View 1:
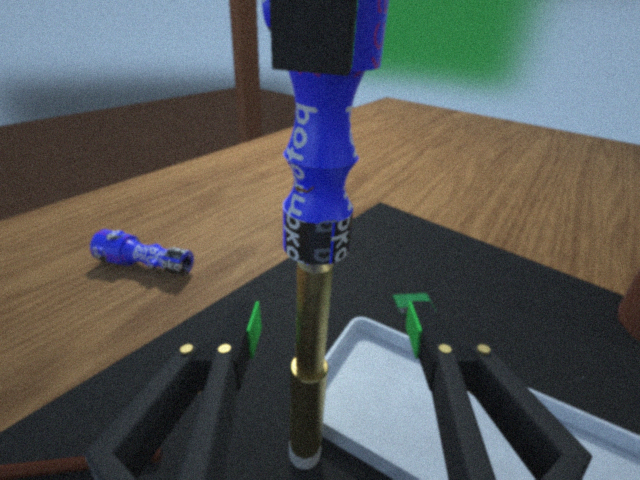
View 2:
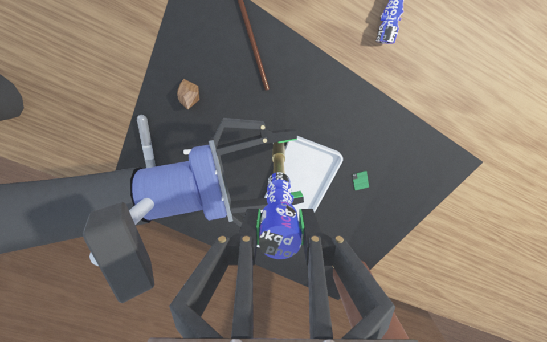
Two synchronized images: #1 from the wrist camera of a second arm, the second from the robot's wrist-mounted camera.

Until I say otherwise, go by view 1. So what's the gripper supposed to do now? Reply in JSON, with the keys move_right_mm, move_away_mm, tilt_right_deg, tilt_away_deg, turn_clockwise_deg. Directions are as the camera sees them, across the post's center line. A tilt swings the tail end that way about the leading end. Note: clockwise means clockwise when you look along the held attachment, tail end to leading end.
{"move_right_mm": 0.0, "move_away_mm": 0.0, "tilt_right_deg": 0, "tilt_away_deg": 0, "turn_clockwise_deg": 0}
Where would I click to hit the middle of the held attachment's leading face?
(316, 246)
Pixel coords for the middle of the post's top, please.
(315, 257)
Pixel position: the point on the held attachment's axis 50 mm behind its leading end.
(324, 97)
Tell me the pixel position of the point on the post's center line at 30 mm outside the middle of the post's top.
(319, 181)
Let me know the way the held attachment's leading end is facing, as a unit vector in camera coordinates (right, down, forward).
[-0.06, 0.83, 0.55]
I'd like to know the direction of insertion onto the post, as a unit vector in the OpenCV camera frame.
[-0.06, 0.83, 0.55]
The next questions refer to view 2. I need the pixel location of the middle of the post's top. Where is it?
(279, 180)
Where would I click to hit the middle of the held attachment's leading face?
(279, 182)
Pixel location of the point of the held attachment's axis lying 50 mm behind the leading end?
(279, 210)
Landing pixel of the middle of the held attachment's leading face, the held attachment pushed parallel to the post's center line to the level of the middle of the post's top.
(279, 180)
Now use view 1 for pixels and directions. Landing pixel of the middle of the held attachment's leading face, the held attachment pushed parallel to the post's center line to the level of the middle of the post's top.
(315, 257)
